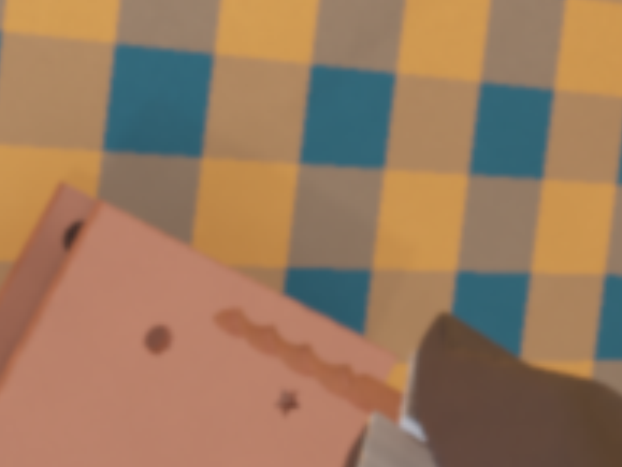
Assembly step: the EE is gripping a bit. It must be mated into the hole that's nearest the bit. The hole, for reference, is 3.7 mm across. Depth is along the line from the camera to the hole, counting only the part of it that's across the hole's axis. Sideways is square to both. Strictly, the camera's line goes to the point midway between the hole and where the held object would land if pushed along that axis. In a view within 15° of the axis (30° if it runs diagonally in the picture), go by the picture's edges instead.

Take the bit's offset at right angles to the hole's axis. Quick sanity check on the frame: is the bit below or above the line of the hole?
Above
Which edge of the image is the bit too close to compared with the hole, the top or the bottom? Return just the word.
top
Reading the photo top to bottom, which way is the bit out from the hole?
Toward the top
